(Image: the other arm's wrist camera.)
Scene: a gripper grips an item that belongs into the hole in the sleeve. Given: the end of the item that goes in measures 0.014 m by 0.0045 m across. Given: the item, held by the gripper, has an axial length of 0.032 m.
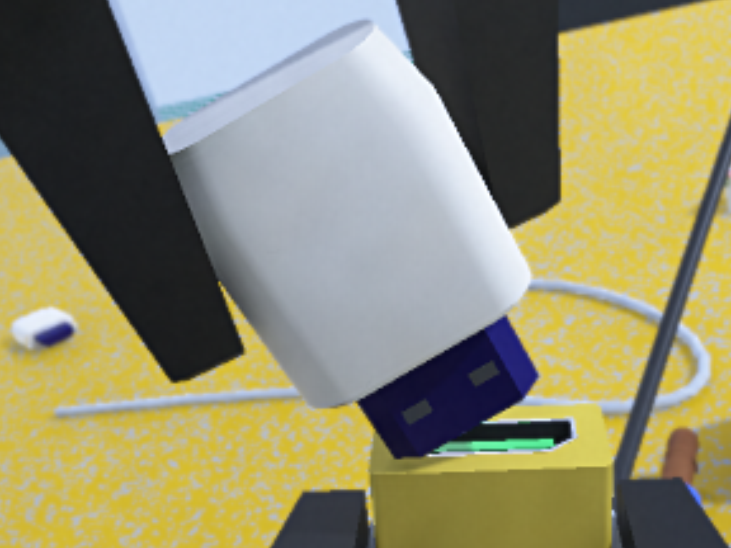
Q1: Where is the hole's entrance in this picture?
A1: (489, 437)
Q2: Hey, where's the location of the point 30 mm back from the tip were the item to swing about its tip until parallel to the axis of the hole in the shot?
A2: (449, 52)
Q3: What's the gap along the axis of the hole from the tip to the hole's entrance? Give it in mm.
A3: 3.4 mm
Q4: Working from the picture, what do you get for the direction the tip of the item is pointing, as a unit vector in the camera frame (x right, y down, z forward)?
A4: [0.44, 0.73, 0.52]
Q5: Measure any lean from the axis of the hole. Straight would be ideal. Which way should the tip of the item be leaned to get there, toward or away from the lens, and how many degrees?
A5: Toward the lens, 8°
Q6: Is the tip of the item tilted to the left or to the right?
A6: The tip is tilted to the right.
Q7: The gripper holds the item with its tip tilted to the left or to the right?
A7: The tip is tilted to the right.
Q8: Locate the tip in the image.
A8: (467, 416)
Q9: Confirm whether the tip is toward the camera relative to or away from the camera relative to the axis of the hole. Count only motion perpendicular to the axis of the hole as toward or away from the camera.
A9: toward
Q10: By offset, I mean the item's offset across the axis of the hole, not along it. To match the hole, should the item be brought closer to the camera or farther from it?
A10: Farther
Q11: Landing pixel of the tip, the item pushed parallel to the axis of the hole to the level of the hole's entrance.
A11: (468, 451)
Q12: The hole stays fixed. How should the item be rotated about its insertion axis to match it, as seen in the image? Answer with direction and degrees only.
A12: clockwise 13 degrees
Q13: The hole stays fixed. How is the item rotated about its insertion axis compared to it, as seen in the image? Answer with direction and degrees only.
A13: counterclockwise 13 degrees
